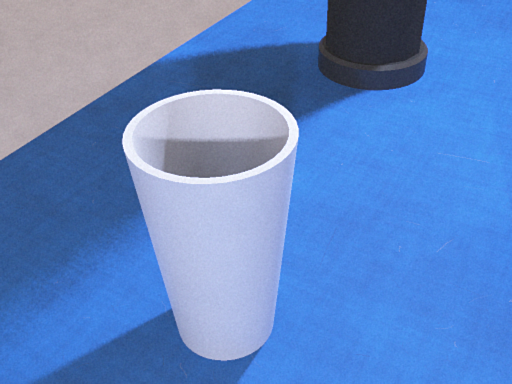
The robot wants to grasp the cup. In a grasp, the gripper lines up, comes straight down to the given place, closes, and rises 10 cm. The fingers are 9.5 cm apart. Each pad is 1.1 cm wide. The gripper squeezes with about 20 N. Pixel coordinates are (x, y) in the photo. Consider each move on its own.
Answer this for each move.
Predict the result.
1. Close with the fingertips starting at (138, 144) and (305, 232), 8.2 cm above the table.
It's held firmly, and lifts cleanly.
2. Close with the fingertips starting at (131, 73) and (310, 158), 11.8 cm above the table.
The fingers miss it, and close on air.
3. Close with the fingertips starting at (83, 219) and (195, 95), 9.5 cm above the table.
It slips out as the fingers close.
